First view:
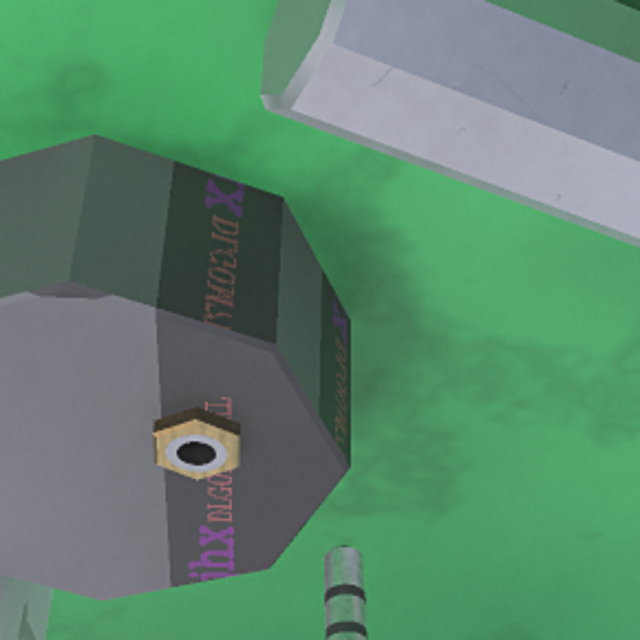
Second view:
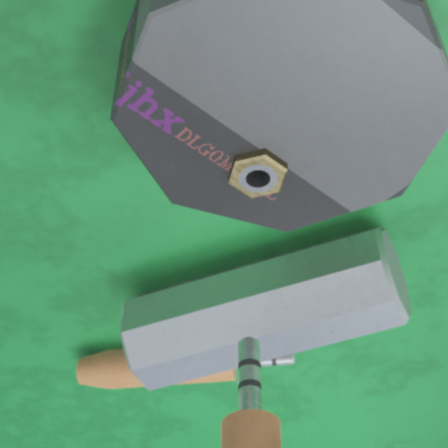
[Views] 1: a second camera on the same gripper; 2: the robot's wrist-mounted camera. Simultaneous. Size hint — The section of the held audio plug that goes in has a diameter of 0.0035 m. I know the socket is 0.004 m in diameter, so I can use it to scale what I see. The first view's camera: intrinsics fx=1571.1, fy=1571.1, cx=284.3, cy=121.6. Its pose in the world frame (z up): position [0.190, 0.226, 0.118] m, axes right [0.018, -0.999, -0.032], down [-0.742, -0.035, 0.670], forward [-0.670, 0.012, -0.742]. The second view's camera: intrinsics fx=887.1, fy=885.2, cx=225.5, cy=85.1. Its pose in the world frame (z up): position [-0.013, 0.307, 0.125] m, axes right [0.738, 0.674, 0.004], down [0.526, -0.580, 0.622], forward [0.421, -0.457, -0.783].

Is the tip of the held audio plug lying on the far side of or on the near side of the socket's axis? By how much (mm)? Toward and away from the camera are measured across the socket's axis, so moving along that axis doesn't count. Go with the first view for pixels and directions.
11.3 mm to the near side

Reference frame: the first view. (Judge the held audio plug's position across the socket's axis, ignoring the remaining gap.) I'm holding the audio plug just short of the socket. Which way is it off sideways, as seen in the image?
Right.

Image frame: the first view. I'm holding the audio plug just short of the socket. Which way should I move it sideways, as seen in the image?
Left.
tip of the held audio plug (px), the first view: [343, 553]
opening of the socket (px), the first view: [196, 453]
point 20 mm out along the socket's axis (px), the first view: [180, 633]
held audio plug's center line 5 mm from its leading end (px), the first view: [345, 604]
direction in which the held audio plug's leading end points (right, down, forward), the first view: [0.00, -0.65, 0.76]
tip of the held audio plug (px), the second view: [248, 341]
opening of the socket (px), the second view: [258, 178]
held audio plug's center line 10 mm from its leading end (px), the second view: [250, 399]
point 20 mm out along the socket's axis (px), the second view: [262, 276]
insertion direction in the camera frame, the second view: [0.00, -0.62, 0.78]
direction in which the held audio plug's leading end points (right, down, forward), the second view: [0.00, -0.65, 0.76]
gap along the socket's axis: 18.0 mm
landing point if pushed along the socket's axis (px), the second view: [246, 253]
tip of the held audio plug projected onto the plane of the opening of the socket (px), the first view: [344, 390]
